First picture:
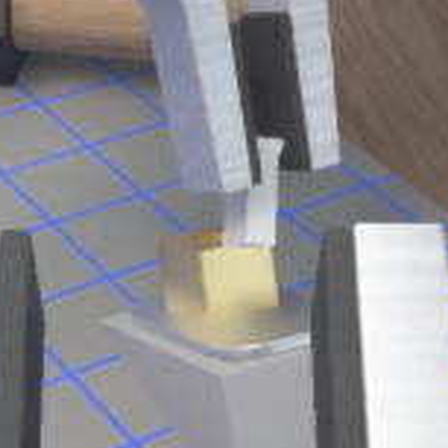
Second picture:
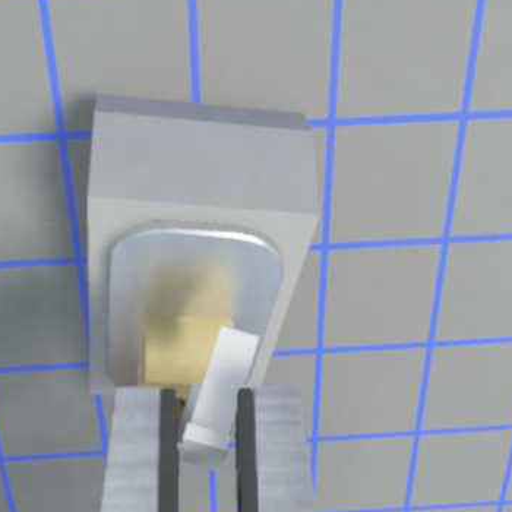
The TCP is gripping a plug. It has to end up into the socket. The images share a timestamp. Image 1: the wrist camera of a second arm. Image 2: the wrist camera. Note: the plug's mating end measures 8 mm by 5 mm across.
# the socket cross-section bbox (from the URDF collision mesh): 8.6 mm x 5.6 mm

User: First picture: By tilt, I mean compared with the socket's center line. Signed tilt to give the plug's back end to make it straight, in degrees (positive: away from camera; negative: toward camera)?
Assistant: -15°
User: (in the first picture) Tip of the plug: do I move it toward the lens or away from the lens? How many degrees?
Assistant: Away from the lens, 15°
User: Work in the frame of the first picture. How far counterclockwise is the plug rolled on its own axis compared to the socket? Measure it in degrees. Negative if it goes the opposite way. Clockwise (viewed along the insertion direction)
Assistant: 2
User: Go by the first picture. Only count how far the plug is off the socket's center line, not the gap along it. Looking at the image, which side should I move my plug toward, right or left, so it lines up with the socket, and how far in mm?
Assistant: Left, 5.7 mm
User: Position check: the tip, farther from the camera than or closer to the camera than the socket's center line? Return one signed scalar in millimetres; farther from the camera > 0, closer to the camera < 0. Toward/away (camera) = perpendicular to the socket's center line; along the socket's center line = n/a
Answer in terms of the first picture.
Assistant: -24.9
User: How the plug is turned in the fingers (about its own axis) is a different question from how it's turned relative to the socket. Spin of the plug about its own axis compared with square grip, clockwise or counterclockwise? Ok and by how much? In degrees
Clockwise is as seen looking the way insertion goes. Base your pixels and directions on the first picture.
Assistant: 4 deg clockwise
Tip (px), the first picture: [248, 246]
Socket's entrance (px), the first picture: [212, 237]
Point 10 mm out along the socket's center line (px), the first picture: [203, 180]
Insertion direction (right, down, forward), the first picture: [0.15, 0.96, 0.24]
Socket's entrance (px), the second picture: [183, 411]
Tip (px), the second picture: [238, 342]
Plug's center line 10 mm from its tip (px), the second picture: [217, 409]
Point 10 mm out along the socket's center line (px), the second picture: [182, 468]
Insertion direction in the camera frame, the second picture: [-0.01, -0.89, 0.46]
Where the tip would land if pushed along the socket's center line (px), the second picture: [237, 325]
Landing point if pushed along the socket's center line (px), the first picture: [251, 263]
